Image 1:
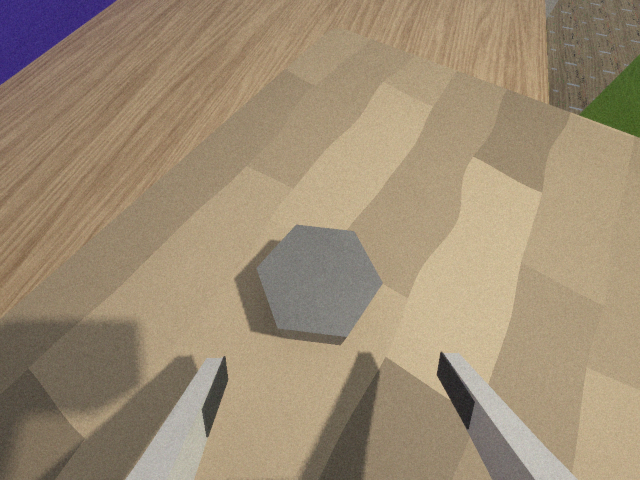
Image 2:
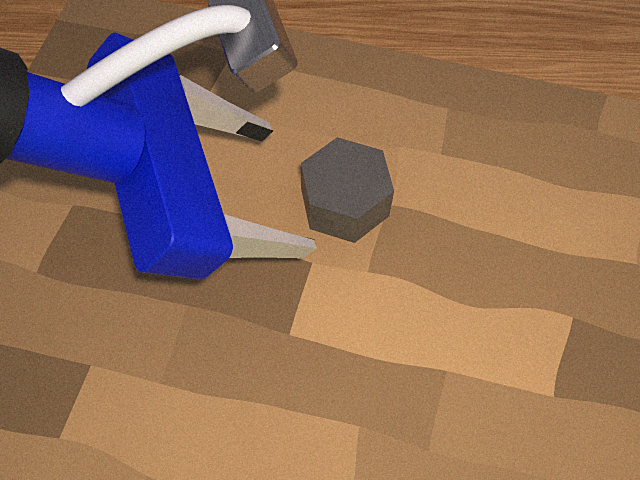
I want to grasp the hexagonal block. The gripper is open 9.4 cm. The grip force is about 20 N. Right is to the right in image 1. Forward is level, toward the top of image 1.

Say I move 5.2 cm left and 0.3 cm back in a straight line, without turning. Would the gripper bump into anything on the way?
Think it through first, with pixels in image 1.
Path of the gripper's tip: (334, 365) to (213, 373)
Height above the table: 5.4 cm to 5.4 cm
Nothing is in the way.
Answer: No.
